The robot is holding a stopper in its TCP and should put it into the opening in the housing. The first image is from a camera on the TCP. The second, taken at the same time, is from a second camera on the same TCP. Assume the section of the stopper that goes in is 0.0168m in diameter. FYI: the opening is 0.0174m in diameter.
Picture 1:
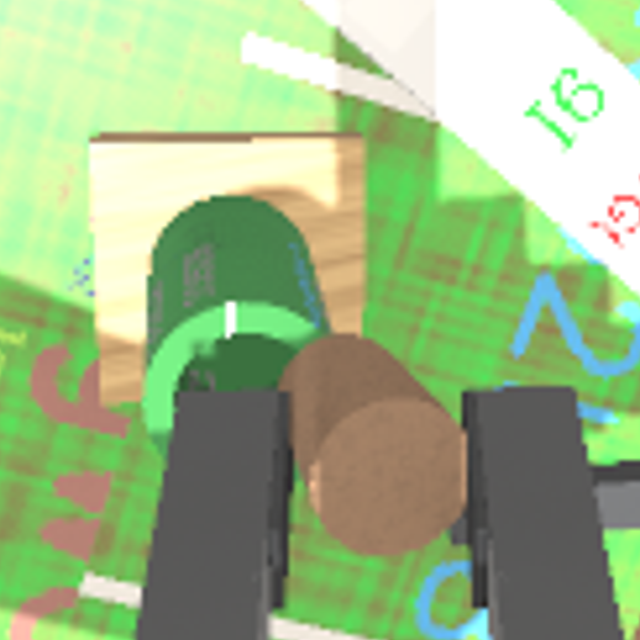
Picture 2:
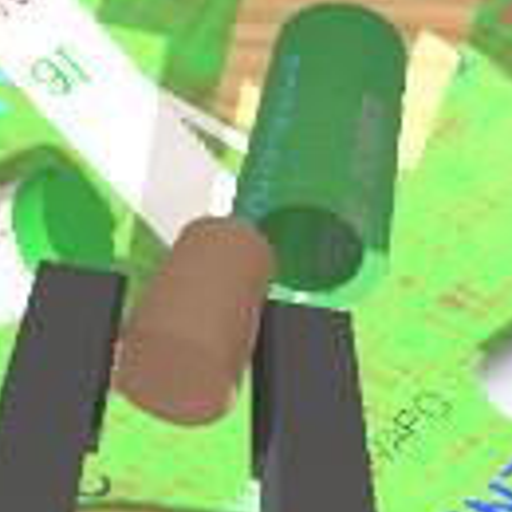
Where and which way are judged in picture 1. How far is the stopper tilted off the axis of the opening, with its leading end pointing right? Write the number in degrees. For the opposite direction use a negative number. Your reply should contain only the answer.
-7
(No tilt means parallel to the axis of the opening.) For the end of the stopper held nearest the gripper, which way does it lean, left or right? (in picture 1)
right
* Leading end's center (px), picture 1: [340, 394]
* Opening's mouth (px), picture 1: [246, 401]
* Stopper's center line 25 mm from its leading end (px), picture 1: [393, 477]
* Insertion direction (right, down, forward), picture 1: [-0.14, -0.34, 0.93]
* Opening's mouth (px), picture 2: [305, 250]
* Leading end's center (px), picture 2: [227, 255]
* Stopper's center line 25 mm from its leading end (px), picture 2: [171, 378]
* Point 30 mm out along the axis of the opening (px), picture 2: [277, 405]
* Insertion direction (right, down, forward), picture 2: [0.17, -0.58, 0.80]
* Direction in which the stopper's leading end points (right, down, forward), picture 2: [0.29, -0.55, 0.79]
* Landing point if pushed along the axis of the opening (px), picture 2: [231, 239]
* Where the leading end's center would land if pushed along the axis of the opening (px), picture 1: [337, 383]
